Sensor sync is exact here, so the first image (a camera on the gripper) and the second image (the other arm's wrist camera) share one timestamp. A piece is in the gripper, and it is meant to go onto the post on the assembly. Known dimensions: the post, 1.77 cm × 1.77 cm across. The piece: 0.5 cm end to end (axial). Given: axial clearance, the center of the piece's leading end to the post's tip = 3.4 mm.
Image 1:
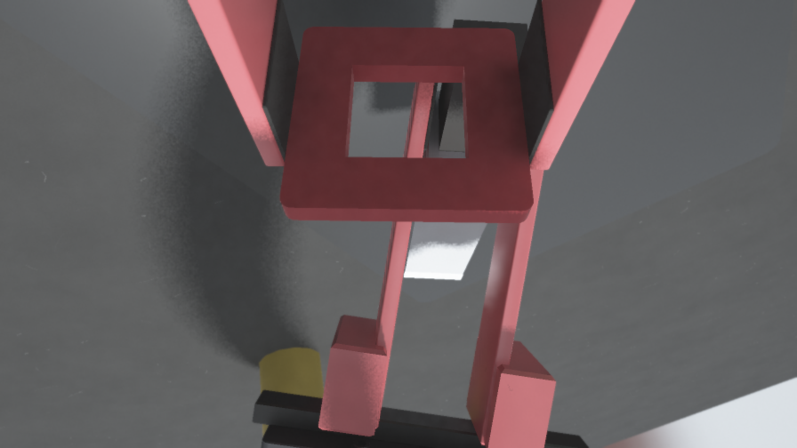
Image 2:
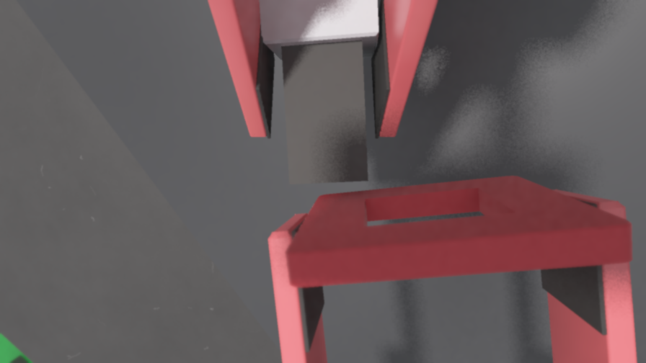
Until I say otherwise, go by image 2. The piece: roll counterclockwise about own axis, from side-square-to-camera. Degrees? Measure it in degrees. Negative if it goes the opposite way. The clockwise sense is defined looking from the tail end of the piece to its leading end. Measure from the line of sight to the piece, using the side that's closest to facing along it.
-7

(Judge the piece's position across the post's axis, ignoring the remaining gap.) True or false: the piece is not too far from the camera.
True

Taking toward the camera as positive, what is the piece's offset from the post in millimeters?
25 mm

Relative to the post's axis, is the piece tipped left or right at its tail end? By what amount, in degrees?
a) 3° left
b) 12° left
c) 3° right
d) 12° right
c

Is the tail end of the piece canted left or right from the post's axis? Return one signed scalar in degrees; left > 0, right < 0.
-3

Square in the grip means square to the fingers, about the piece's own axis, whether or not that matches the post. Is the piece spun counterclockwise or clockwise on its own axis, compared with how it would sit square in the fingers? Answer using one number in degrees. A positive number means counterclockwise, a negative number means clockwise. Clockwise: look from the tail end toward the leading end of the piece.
0

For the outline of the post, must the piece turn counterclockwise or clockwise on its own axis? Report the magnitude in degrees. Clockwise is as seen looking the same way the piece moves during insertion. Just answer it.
0°

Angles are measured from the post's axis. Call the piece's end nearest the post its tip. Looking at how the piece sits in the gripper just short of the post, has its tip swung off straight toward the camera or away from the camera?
Its tip has swung 3° toward the camera.

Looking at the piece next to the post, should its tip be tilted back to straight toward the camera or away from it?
Its tip should be tilted back away from the camera.

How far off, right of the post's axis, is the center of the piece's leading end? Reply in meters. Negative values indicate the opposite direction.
0.020
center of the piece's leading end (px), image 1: (407, 125)
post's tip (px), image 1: (492, 49)
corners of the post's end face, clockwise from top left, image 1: (454, 19), (527, 23), (532, 82), (455, 77)
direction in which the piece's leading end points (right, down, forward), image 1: [0.01, 0.47, 0.88]
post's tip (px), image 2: (331, 179)
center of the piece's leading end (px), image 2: (428, 204)
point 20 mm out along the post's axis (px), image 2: (335, 259)
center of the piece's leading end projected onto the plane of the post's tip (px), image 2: (427, 186)
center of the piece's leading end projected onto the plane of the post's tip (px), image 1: (406, 134)

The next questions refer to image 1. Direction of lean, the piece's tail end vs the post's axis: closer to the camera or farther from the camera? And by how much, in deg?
3° farther
